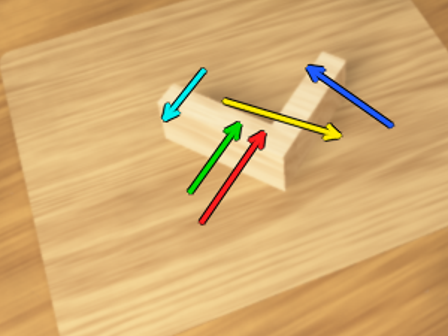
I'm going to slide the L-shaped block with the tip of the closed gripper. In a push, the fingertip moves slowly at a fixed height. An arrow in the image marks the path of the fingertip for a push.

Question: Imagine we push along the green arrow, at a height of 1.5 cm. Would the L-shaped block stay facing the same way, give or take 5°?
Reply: No.
